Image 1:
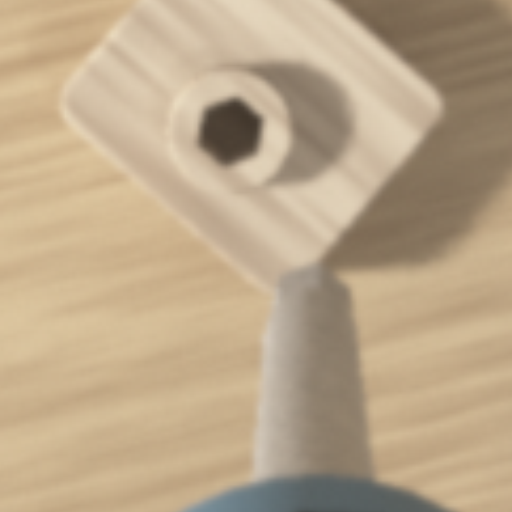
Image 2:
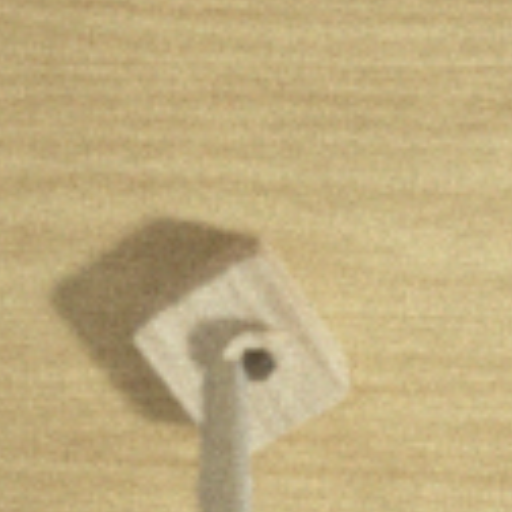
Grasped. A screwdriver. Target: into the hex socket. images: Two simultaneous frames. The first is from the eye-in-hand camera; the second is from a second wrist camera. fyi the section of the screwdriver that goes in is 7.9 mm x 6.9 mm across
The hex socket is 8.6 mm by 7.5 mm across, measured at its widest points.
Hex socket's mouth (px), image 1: x=230, y=131
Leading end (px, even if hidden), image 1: x=310, y=301
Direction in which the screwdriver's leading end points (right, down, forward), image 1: [0.00, 0.00, 1.00]
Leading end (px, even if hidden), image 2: x=224, y=376
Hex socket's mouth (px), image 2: x=256, y=365
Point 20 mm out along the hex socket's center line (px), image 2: x=253, y=411
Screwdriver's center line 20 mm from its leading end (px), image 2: x=224, y=429
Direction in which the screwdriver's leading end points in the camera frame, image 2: [0.00, -0.55, 0.84]
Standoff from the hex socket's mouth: 0.0329 m
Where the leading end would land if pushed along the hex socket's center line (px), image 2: x=232, y=302
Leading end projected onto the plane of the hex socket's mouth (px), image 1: x=298, y=232

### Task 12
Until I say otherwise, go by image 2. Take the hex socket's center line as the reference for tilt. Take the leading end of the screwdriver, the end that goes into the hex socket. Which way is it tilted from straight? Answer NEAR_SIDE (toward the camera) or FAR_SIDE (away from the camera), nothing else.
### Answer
FAR_SIDE

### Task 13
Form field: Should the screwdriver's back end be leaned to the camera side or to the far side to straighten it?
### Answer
The back end should be leaned 1.8° to the far side.

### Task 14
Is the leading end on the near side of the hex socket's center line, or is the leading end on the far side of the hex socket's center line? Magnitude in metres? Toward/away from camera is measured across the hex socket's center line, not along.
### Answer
0.0130 m to the near side

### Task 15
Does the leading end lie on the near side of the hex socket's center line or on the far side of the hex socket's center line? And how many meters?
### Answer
0.0130 m to the near side

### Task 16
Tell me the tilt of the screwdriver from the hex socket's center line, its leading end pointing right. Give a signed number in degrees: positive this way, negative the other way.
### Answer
-2.5

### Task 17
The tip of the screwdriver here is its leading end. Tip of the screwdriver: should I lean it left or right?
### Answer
Right.

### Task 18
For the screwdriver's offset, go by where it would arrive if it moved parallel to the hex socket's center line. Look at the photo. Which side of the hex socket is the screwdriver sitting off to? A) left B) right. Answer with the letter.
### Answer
A

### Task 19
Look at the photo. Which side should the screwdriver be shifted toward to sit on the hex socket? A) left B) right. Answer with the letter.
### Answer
B
